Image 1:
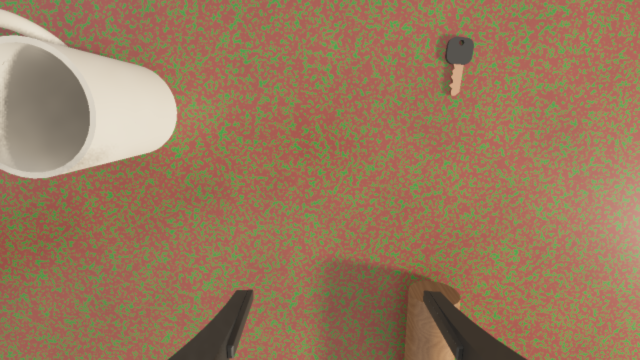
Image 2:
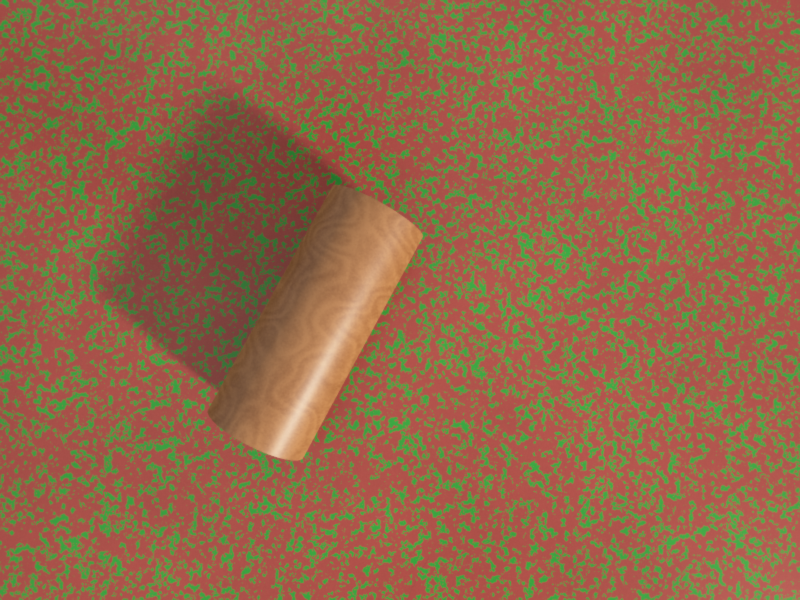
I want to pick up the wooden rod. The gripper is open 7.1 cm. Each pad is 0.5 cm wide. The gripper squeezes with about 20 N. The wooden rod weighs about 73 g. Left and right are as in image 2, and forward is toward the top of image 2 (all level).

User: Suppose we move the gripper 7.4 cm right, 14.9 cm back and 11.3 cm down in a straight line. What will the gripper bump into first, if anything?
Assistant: The wooden rod
